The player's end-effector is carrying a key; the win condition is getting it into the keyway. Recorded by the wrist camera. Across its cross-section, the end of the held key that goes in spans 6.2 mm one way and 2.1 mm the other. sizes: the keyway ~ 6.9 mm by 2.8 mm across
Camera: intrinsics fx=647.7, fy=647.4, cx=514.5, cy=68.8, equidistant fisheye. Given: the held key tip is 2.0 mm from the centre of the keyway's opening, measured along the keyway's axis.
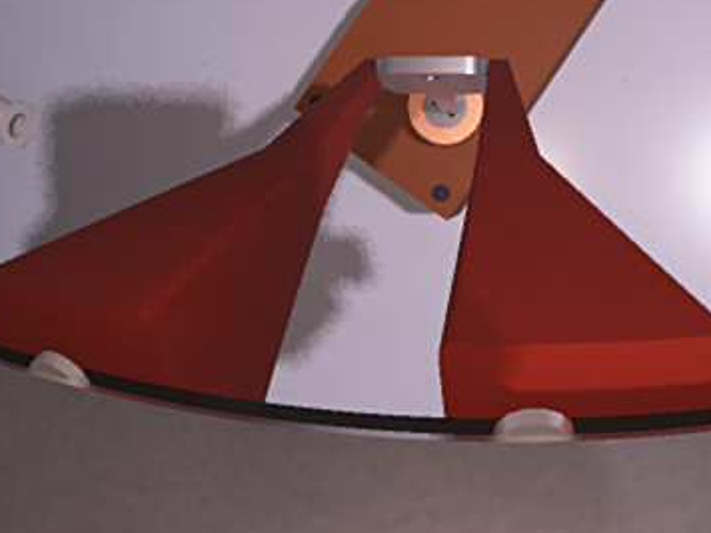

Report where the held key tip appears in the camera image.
[454, 109]
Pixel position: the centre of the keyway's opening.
[445, 106]
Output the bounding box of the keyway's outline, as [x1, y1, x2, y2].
[431, 94, 458, 117]
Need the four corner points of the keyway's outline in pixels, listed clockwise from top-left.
[437, 94], [458, 109], [452, 117], [431, 103]
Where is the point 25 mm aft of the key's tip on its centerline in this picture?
[444, 92]
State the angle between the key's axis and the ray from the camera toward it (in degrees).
10
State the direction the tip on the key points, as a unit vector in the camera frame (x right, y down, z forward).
[0.00, 0.22, 0.98]
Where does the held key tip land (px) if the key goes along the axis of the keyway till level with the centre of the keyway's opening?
[455, 110]
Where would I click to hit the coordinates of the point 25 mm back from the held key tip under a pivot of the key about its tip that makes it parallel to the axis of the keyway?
[441, 97]
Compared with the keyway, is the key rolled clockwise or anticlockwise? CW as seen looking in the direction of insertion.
Anticlockwise
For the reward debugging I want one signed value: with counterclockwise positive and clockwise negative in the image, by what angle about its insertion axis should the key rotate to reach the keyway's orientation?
-34°
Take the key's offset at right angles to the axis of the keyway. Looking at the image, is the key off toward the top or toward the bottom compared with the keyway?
It's off toward the bottom of the image.
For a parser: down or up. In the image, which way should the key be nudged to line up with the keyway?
up
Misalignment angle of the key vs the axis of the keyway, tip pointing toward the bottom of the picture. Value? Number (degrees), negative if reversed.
3
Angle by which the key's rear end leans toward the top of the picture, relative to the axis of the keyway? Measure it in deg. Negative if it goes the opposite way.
3
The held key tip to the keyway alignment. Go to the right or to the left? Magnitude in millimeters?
3 mm left
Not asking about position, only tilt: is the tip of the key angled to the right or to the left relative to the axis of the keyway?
Left
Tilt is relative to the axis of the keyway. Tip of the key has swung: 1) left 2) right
1
